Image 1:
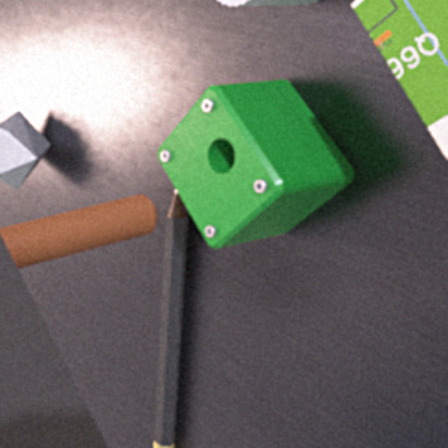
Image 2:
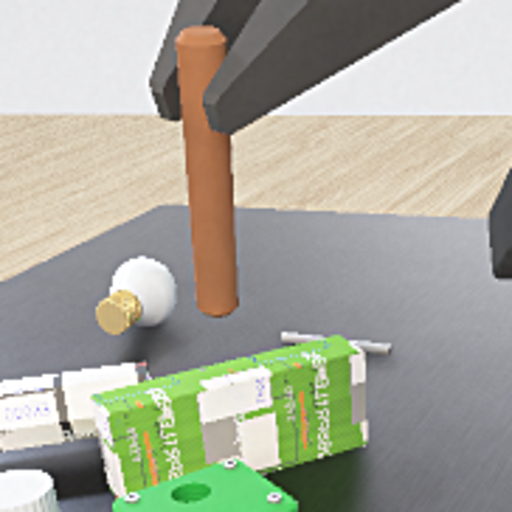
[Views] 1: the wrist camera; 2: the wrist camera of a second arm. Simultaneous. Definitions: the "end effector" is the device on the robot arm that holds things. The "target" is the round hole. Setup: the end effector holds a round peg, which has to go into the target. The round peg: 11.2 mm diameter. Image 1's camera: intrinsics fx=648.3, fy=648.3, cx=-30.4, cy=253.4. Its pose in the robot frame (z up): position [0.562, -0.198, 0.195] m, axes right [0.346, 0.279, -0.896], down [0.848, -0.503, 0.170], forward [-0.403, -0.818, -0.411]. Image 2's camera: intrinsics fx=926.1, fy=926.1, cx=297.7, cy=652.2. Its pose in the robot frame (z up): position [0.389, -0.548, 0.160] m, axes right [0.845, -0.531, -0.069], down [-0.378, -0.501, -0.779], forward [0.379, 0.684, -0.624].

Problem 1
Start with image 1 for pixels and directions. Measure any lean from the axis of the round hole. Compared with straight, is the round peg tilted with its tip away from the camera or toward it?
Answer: It's tilted with its tip toward the camera.
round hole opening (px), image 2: (190, 492)
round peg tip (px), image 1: (149, 213)
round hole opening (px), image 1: (221, 156)
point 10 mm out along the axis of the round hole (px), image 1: (197, 159)
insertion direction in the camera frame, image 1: [0.90, -0.17, 0.41]
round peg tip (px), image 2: (218, 310)
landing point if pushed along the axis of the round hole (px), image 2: (236, 463)
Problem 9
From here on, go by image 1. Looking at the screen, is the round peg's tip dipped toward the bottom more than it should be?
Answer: No
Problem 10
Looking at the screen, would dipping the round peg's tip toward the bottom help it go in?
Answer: Yes
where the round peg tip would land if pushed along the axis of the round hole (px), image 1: (267, 191)
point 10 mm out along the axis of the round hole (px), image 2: (185, 460)
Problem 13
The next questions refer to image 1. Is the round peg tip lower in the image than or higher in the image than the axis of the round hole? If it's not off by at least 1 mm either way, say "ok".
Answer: lower
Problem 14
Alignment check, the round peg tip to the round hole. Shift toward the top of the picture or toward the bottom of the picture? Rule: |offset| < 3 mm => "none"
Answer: up
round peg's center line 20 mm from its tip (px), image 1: (83, 229)
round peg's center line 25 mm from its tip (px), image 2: (212, 213)
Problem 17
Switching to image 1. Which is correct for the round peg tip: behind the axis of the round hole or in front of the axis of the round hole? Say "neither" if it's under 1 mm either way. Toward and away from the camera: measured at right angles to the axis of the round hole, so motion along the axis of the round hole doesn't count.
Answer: in front
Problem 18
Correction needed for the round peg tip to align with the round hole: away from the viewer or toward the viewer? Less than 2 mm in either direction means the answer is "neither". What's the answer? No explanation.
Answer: away
